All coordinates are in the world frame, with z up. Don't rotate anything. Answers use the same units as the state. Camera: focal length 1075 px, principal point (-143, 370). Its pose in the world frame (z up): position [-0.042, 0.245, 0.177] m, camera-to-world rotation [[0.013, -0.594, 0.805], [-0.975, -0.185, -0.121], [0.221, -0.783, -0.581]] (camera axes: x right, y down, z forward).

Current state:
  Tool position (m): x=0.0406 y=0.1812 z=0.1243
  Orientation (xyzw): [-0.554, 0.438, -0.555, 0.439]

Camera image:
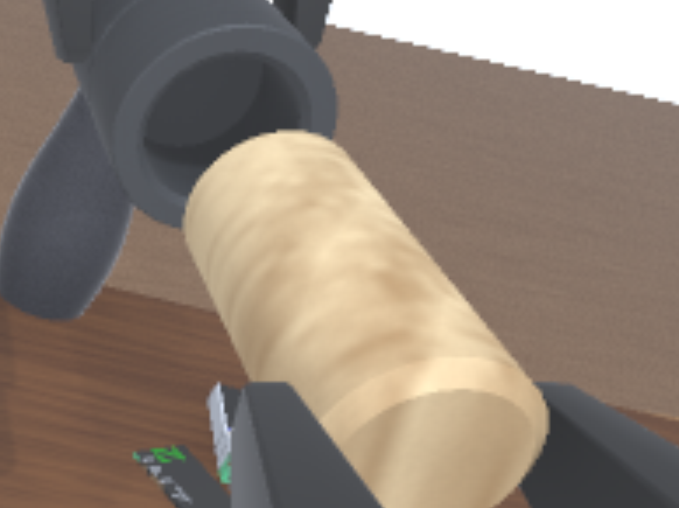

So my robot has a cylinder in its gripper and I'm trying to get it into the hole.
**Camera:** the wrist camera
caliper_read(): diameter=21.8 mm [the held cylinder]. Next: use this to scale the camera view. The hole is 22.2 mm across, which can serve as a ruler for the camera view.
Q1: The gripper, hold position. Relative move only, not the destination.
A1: x=0.0000 y=0.0000 z=0.0000
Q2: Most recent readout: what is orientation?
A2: [-0.554, 0.438, -0.555, 0.439]
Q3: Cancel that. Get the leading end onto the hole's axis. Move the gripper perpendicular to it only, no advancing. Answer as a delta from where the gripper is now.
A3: x=0.0000 y=0.0000 z=0.0000
